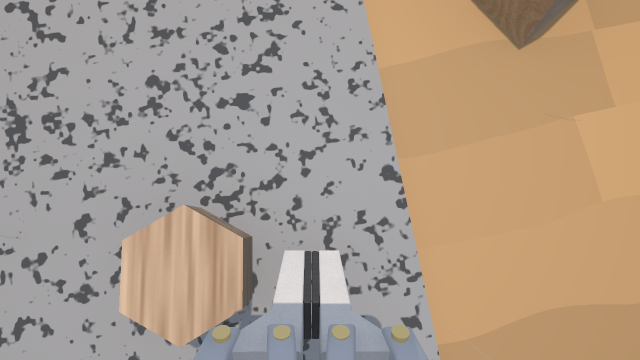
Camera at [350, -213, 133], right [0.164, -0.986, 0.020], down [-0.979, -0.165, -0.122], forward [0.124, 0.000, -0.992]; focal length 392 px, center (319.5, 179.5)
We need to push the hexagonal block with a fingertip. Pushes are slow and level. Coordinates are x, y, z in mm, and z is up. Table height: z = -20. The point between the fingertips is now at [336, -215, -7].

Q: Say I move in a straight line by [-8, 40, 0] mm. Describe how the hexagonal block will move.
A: It slides along with almost no turn.

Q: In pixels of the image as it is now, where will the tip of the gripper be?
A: [193, 273]

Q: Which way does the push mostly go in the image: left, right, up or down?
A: left

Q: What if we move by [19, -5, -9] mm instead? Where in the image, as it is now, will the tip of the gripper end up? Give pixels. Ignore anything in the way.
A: [332, 216]
